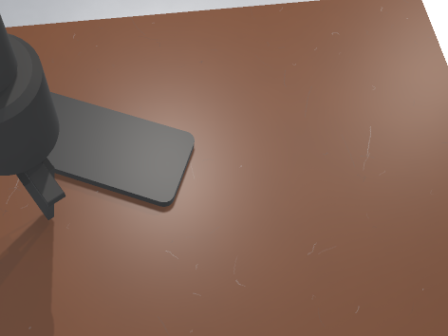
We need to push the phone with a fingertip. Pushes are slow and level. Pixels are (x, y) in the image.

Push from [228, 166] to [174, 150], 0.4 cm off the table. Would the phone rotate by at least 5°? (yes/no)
no
